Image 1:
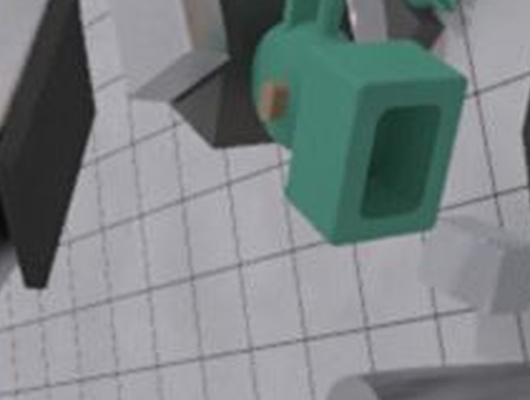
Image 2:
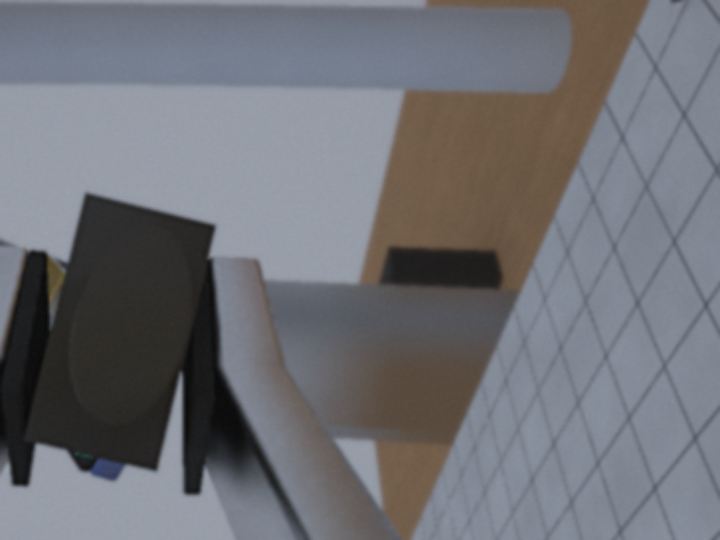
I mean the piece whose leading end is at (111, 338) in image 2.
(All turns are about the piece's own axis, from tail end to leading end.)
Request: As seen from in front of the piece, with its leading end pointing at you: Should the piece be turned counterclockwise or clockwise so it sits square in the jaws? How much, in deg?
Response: Clockwise, 10.9 degrees
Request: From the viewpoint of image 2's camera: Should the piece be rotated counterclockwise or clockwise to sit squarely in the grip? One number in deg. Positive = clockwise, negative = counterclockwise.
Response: -10.9
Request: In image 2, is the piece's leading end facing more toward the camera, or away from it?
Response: Away
